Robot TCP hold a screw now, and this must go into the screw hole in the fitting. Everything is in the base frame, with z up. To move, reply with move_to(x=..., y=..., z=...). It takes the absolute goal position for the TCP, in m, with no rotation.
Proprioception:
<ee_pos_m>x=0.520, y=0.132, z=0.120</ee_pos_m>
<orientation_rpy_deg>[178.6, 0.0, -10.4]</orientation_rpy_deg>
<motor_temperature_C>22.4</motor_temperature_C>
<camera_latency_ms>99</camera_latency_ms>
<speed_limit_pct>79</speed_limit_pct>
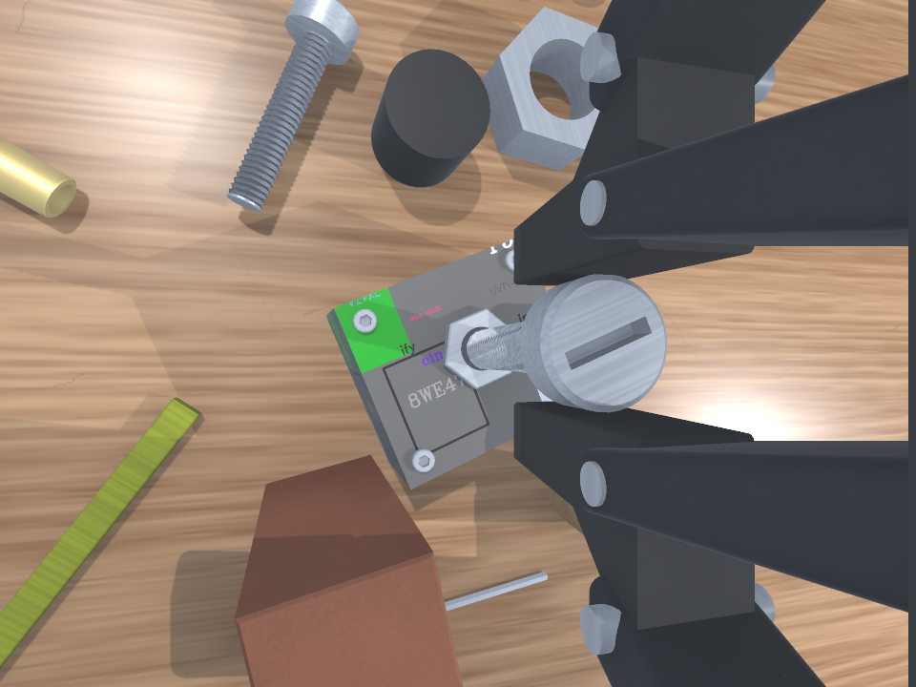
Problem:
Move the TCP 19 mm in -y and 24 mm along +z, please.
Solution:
move_to(x=0.520, y=0.113, z=0.144)
